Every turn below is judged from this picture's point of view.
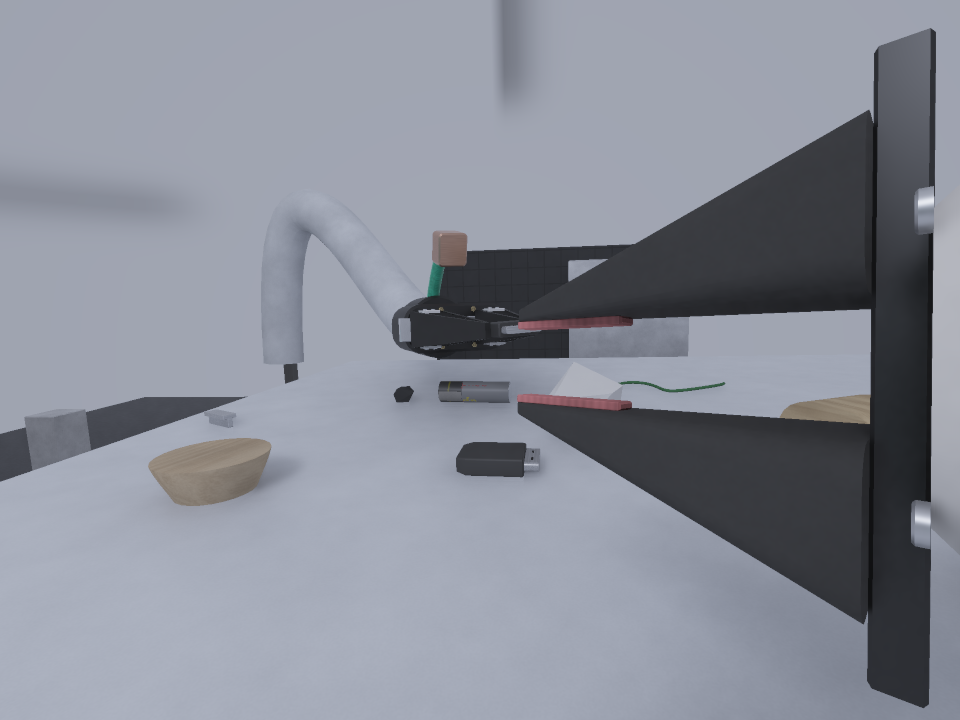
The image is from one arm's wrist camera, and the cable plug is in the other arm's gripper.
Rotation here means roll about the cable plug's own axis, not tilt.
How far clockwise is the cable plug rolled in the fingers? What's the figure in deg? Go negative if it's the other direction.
-2
